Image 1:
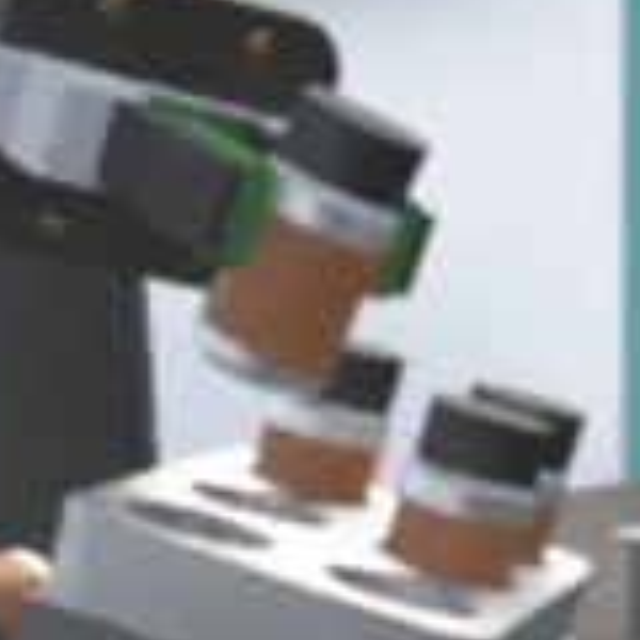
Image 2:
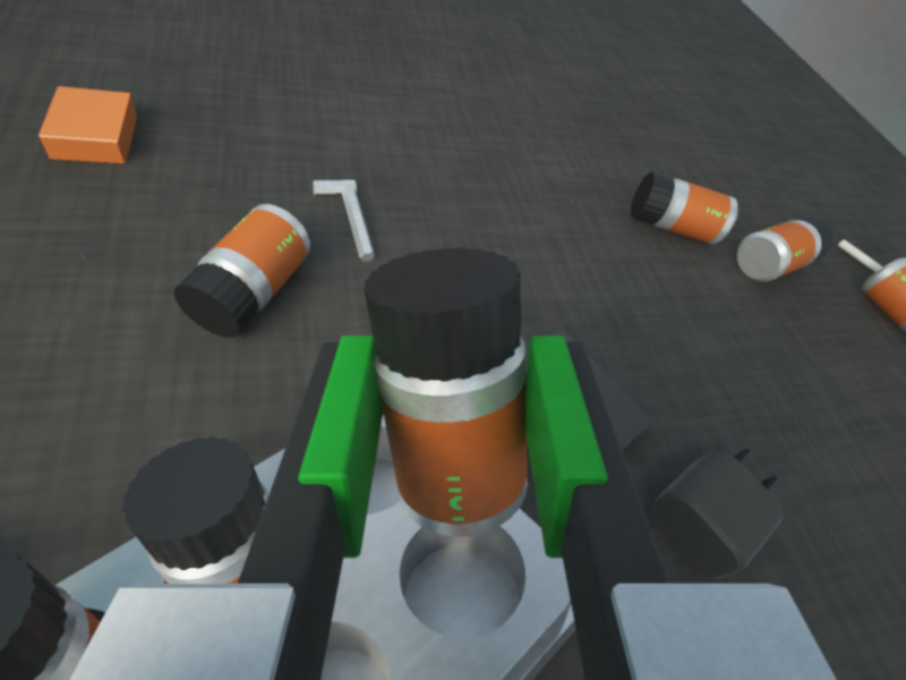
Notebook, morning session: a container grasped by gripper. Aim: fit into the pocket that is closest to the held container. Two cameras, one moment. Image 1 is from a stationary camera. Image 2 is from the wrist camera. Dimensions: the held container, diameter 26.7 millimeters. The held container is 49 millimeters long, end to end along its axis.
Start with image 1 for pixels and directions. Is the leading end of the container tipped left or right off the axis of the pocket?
Left
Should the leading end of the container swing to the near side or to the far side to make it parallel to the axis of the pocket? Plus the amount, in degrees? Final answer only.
Near side, 5°
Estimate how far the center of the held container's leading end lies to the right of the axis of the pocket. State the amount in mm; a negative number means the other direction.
+2
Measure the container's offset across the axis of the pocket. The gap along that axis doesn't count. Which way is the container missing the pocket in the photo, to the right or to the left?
It's missing it to the right.
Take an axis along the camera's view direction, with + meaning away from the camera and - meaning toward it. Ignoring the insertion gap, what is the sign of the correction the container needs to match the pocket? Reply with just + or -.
+
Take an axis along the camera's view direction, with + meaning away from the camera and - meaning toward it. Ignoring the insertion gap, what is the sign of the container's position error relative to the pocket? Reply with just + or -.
-
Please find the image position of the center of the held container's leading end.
(251, 370)
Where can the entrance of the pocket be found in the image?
(200, 523)
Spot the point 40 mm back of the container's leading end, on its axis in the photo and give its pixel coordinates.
(345, 165)
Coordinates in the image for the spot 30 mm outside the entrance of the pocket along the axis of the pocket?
(243, 368)
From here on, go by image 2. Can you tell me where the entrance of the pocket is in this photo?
(462, 569)
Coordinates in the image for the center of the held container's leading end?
(463, 489)
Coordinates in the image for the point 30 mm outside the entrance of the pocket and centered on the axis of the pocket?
(464, 501)
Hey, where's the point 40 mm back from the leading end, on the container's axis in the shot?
(446, 324)
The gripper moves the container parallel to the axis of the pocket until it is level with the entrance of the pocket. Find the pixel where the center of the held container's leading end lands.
(461, 559)
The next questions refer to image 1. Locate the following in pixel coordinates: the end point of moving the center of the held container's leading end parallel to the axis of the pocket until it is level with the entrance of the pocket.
(207, 527)
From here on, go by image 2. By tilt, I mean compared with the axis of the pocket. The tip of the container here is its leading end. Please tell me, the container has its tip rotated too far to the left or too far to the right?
Too far to the right.
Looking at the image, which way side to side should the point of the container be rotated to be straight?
Left
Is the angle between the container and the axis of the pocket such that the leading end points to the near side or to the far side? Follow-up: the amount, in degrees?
Near side, 9°
